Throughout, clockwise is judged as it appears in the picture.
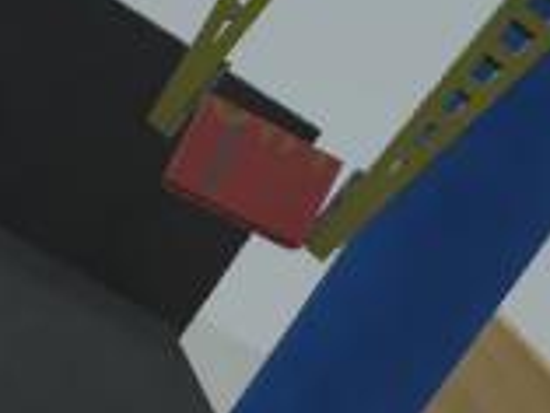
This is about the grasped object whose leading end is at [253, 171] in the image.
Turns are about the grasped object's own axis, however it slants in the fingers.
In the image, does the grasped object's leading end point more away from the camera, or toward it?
toward

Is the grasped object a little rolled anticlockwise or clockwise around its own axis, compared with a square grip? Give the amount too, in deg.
12° anticlockwise
